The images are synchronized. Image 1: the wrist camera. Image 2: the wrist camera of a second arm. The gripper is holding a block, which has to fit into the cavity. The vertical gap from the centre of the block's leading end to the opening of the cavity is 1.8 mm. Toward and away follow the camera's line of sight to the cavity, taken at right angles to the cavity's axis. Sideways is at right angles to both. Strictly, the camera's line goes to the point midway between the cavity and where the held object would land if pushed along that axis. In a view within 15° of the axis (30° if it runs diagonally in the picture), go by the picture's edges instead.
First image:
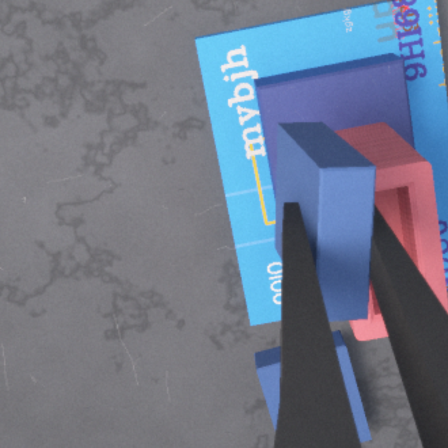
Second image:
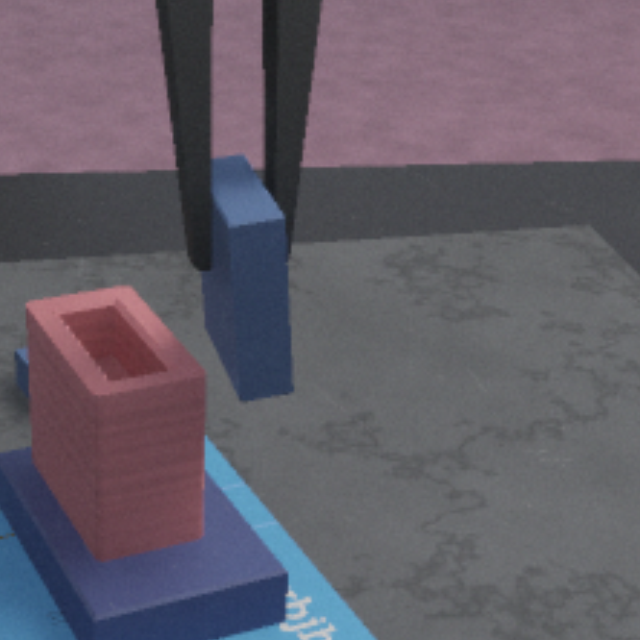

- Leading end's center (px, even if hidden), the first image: (297, 185)
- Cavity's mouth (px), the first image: (392, 253)
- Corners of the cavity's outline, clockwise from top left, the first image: (357, 196), (409, 187), (425, 308), (375, 317)
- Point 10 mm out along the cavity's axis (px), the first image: (404, 272)
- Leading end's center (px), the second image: (248, 361)
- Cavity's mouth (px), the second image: (112, 337)
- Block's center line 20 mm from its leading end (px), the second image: (241, 269)
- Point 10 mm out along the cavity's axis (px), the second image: (112, 292)
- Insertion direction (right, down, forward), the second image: [-0.04, 0.85, 0.52]
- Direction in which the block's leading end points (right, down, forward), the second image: [0.05, 0.83, 0.55]
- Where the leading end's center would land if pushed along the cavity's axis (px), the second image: (247, 369)
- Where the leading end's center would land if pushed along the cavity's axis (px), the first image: (296, 182)

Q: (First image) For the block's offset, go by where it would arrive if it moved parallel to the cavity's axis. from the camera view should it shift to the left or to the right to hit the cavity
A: to the right

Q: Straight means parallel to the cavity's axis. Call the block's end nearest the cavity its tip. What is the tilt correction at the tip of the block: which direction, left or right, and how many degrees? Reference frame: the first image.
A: Right, 5.1°

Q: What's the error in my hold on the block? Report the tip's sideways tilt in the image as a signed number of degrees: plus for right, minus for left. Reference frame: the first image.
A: -5.1°

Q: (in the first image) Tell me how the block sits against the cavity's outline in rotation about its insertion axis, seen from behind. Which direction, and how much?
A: Clockwise, 10.9 degrees

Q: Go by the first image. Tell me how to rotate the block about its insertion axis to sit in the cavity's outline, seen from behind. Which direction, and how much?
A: Counterclockwise, 10.9 degrees

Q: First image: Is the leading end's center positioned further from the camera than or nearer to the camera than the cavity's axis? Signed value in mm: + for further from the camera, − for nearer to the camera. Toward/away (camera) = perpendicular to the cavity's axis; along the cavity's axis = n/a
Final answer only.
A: -27
